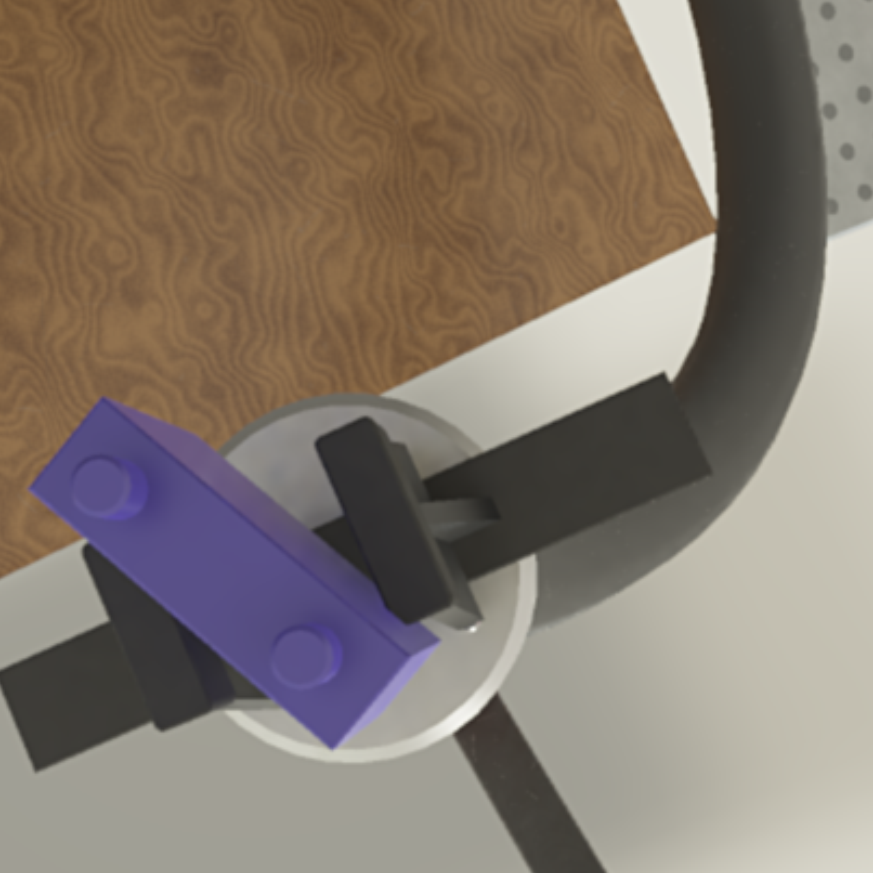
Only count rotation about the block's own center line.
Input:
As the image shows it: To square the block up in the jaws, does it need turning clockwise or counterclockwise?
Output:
clockwise

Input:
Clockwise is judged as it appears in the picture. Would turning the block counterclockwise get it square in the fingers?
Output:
no
